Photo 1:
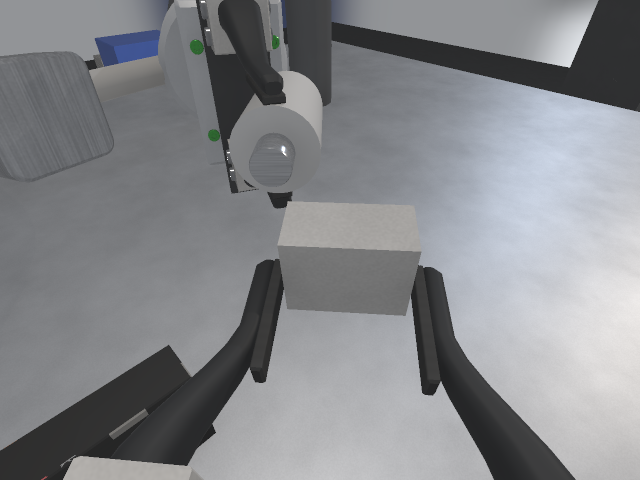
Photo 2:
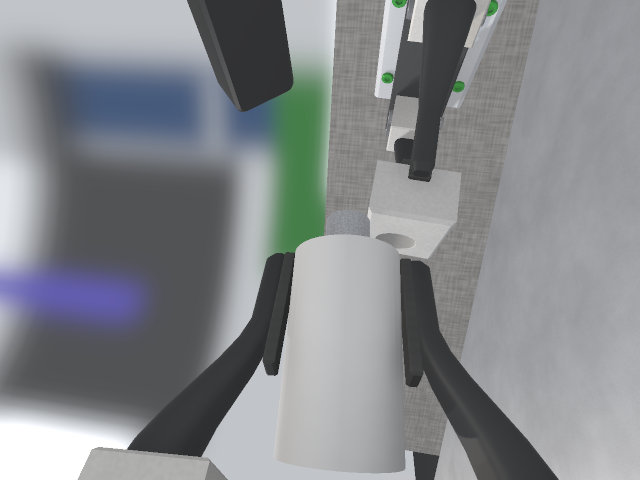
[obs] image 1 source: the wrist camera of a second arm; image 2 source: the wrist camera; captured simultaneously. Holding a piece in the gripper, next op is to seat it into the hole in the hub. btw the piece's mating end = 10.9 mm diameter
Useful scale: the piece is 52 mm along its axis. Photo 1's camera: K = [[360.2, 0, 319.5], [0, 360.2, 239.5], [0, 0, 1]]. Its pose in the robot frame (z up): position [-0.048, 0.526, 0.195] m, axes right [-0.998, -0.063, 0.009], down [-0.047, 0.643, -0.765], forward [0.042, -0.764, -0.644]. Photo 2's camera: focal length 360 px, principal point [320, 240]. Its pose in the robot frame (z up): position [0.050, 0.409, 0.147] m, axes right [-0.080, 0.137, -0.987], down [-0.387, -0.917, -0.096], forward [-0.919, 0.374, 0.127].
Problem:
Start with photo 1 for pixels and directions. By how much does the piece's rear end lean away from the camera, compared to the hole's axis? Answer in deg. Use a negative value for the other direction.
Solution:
9

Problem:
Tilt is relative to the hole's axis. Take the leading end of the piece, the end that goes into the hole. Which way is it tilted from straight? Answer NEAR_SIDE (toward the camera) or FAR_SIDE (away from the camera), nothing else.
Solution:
NEAR_SIDE

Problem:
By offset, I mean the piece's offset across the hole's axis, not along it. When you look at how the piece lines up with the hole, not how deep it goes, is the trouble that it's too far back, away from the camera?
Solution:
No

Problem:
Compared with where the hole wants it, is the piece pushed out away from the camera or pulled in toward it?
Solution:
Pulled in

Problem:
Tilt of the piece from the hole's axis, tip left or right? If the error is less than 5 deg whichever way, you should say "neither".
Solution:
neither

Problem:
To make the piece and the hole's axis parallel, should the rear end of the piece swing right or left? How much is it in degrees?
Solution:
3 deg right

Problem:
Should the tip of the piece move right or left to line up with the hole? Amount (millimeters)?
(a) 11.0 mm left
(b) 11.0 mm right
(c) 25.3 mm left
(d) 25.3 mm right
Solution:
d

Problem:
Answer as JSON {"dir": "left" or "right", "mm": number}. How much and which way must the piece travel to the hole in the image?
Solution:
{"dir": "right", "mm": 25.3}
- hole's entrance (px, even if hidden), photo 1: [363, 231]
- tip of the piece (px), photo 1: [270, 168]
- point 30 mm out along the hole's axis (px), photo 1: [363, 166]
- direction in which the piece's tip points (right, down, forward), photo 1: [-0.02, 0.59, -0.81]
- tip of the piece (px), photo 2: [348, 220]
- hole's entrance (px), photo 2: [395, 241]
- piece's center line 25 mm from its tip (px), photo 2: [344, 320]
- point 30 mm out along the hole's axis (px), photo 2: [380, 338]
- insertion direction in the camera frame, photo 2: [0.21, -0.92, 0.34]
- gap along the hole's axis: 6.1 mm
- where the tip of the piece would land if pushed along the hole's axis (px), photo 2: [352, 198]
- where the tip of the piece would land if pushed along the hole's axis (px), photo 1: [265, 183]
